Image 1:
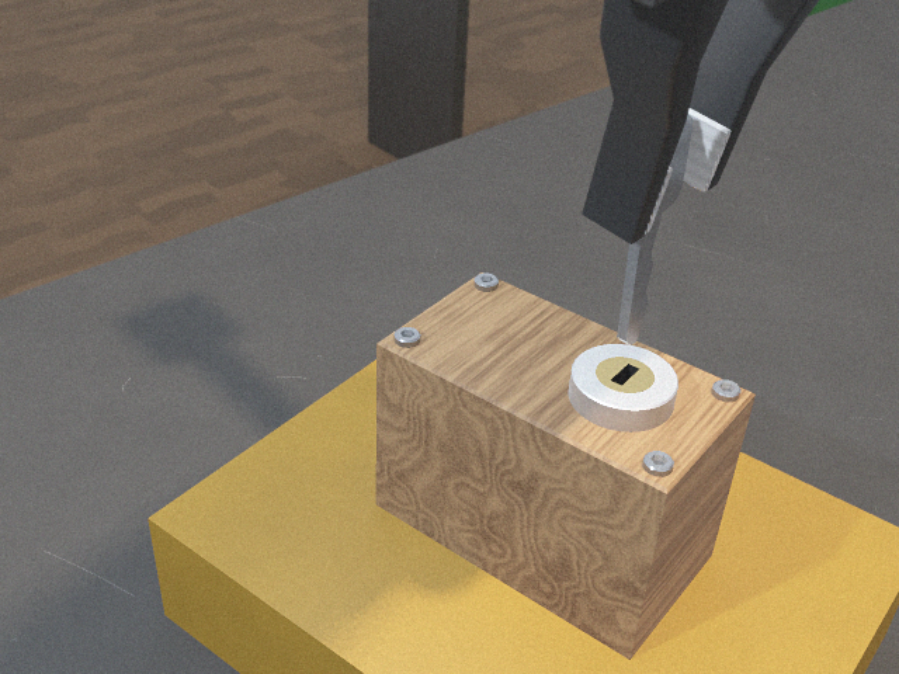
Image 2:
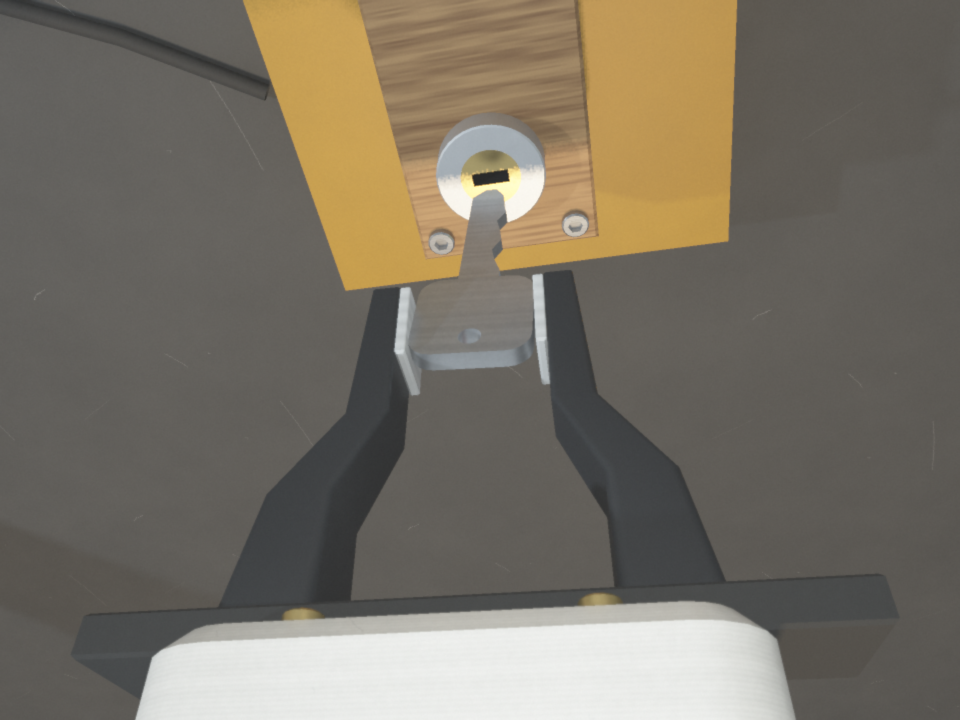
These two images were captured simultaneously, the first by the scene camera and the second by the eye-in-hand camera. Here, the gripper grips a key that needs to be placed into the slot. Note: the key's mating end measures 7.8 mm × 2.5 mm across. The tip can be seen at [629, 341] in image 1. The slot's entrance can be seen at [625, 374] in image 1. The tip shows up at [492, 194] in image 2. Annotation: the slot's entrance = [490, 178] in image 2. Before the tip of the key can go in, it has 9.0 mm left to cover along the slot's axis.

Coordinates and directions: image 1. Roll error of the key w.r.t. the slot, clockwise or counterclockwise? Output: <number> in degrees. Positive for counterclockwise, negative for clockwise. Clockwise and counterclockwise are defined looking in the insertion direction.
-2
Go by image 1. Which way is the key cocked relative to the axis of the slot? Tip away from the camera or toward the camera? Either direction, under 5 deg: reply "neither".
neither
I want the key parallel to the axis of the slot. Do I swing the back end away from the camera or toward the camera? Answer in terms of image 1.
Away
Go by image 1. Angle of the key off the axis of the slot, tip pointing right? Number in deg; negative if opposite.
1
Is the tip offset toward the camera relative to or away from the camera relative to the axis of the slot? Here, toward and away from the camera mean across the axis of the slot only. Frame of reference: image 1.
Away
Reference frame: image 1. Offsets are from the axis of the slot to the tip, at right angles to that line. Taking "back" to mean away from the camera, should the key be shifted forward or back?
forward
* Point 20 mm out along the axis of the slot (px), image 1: [637, 304]
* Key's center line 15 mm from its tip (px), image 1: [637, 288]
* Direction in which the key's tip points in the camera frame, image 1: [-0.01, 0.78, 0.62]
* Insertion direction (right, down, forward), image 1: [-0.04, 0.81, 0.59]
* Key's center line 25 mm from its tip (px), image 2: [483, 258]
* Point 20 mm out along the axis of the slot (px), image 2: [488, 223]
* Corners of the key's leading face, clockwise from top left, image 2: [486, 189], [496, 188], [498, 199], [487, 200]
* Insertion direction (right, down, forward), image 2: [0.03, -0.65, 0.76]
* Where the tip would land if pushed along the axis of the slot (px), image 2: [493, 174]
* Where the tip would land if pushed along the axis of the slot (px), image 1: [623, 372]
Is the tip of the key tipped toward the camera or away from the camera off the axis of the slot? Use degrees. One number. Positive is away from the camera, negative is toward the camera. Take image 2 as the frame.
-1
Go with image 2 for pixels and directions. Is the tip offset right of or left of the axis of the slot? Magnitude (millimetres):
0.5 mm right
